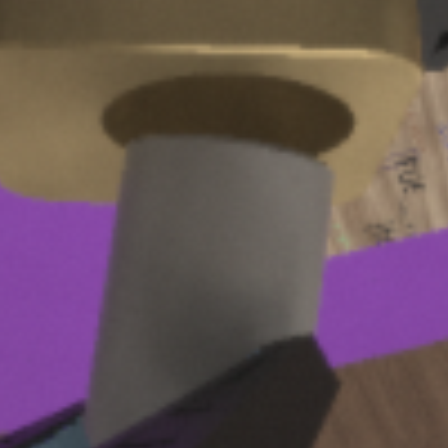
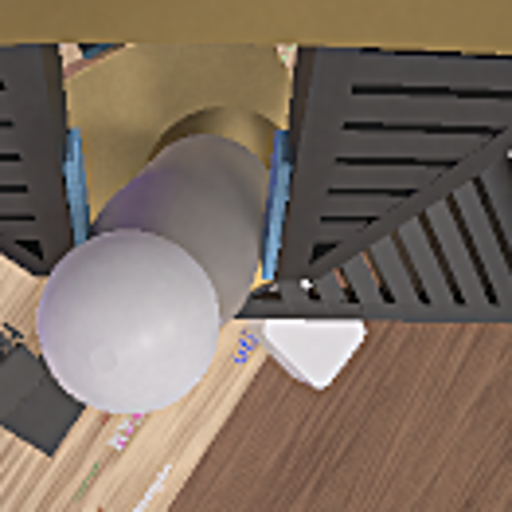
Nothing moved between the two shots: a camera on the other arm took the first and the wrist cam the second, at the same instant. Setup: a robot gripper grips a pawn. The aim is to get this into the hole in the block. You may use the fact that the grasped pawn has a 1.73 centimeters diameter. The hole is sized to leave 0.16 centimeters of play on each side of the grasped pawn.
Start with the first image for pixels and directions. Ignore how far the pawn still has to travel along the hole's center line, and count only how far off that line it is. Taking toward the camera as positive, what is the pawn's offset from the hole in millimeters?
-2.5 mm

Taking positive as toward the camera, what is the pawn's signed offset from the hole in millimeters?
-2.5 mm

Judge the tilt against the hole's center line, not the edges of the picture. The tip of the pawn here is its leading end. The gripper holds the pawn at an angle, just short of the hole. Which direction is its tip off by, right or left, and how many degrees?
Right, 7 degrees

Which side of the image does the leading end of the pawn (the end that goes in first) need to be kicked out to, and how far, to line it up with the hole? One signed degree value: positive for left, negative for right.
7°

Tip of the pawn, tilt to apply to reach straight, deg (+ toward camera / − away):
-9°

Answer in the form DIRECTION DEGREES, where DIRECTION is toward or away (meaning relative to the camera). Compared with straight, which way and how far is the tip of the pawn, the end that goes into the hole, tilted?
toward 9

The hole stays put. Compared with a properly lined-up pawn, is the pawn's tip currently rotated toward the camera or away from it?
The tip is rotated 9° toward the camera.
